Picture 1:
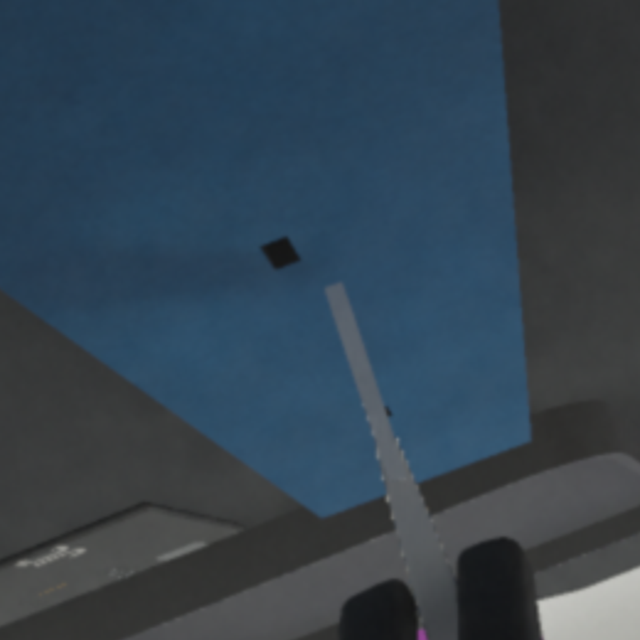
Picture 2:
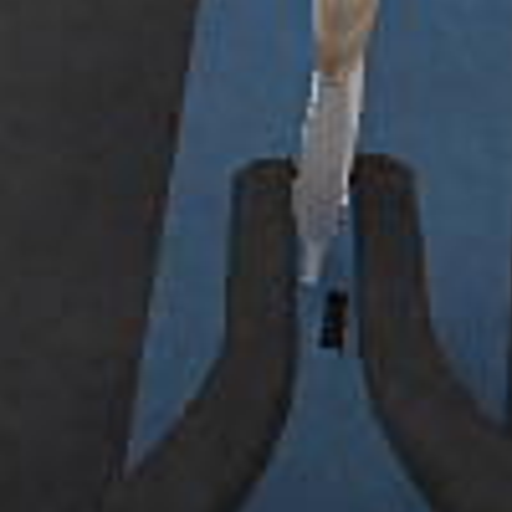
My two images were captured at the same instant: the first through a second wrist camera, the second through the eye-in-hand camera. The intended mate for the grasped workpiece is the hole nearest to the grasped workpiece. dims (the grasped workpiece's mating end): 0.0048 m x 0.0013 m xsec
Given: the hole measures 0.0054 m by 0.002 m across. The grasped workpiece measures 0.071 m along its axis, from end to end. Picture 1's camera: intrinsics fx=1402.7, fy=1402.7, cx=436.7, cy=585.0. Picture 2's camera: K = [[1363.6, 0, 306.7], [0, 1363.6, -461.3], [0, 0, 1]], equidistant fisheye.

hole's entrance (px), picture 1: [281, 253]
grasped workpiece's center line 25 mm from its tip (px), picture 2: [324, 179]
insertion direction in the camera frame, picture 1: [-0.34, -0.94, 0.09]
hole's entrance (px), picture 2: [334, 320]
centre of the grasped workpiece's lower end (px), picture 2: [314, 259]
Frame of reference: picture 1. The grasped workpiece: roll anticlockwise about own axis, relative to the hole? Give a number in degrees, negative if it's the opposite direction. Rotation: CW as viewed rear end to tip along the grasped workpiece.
-4
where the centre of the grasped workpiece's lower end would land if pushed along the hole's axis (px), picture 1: [325, 264]
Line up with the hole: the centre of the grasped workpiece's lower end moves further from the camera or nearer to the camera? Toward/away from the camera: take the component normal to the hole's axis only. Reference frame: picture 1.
nearer
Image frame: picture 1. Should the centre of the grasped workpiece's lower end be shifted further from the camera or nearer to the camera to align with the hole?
nearer
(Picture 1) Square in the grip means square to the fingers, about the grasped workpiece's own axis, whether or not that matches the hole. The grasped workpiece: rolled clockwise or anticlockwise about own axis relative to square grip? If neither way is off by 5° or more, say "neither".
clockwise
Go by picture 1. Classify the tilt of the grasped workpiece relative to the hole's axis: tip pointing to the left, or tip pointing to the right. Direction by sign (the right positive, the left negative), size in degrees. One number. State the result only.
1
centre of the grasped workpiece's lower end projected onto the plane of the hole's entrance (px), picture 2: [314, 264]
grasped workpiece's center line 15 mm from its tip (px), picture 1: [402, 492]
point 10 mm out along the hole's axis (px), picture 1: [330, 390]
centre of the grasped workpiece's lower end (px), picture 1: [335, 294]
